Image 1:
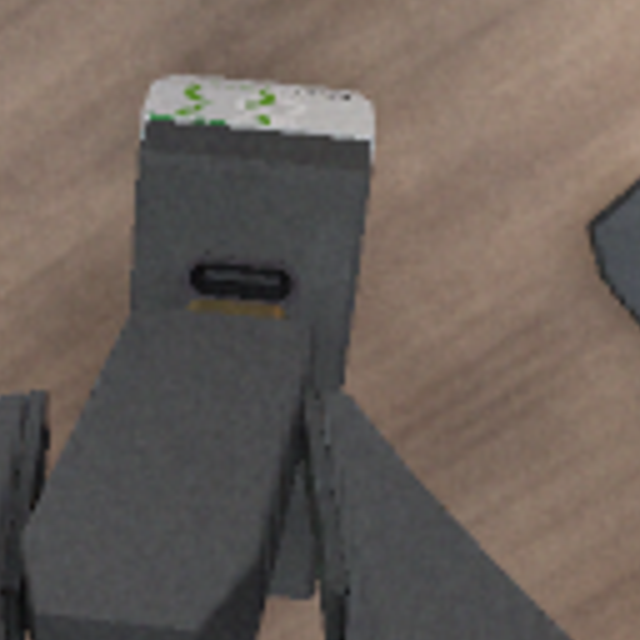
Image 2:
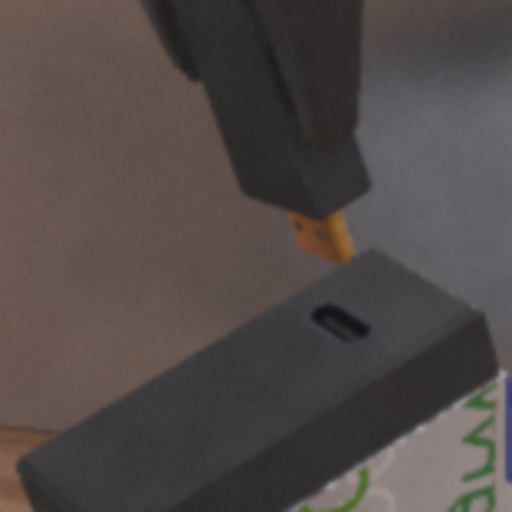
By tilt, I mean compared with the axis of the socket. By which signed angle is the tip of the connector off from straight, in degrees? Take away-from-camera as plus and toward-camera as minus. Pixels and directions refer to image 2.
-5°
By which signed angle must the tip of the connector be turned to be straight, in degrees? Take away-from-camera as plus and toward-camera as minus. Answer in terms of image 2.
+5°
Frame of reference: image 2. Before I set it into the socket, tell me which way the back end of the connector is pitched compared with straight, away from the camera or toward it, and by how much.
Away from the camera by 5°
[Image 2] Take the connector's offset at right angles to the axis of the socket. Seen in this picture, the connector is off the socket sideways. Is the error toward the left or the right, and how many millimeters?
Toward the right, 0.9 mm
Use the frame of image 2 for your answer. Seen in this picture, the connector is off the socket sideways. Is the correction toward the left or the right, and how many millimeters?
Toward the left, 0.9 mm
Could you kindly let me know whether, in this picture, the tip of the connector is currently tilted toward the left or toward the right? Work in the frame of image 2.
The tip is tilted toward the right.
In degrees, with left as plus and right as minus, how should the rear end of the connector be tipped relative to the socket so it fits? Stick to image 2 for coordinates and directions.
-2°
